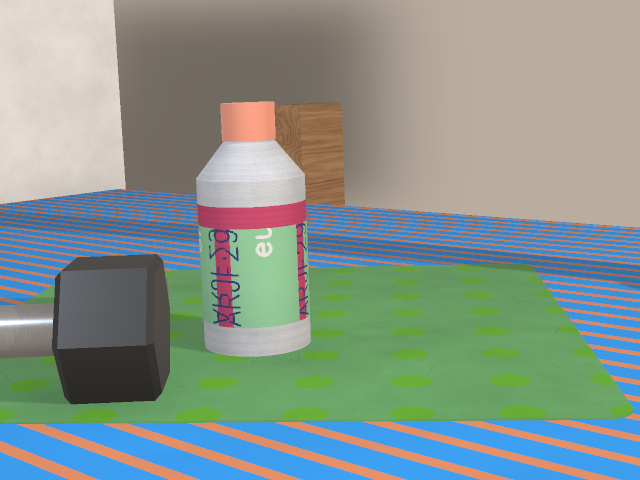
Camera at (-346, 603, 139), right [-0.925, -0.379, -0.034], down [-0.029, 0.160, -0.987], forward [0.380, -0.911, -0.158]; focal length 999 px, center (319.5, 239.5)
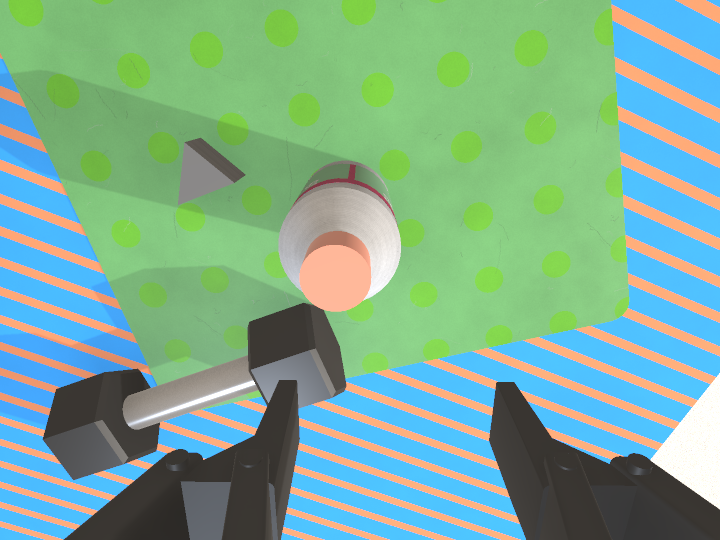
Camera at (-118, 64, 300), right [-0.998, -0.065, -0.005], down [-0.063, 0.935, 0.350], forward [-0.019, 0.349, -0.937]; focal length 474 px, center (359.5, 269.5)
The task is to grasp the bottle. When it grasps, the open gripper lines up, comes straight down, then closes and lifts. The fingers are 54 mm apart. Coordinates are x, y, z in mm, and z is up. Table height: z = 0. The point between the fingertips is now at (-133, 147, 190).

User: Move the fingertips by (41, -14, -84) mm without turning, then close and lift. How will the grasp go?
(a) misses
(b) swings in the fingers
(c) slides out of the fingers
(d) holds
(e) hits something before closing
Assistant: e

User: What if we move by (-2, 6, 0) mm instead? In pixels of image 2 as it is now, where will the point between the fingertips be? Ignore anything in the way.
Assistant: (399, 429)

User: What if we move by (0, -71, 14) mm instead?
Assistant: (432, 157)
